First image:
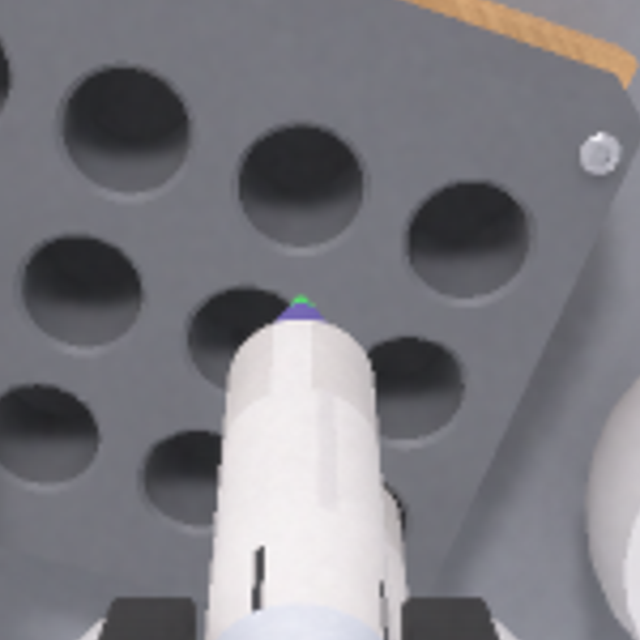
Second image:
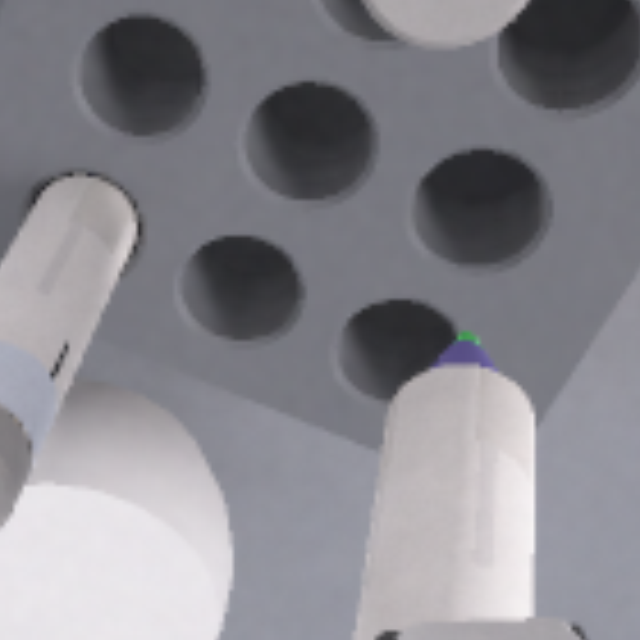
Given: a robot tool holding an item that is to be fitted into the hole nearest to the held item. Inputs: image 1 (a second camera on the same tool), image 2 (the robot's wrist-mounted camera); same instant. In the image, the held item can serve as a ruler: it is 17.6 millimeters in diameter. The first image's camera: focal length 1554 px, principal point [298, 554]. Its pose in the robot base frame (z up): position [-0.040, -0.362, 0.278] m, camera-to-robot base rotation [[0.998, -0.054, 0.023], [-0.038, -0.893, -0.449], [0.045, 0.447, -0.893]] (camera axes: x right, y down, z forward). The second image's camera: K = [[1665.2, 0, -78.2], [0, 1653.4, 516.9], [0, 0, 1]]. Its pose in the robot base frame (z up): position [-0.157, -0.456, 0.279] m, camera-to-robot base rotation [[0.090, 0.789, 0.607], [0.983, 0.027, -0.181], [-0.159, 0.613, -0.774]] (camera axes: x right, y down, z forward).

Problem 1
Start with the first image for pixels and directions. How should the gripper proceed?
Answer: It's lined up and straight, so guide it straight in.
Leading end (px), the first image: [301, 302]
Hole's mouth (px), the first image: [301, 190]
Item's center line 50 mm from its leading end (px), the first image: [300, 503]
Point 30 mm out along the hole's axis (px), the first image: [301, 271]
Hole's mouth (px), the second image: [477, 212]
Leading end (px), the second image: [466, 336]
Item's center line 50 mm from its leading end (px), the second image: [449, 548]
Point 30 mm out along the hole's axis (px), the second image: [469, 302]
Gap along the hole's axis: 40 mm
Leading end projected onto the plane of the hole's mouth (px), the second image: [477, 212]
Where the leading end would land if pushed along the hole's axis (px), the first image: [301, 190]
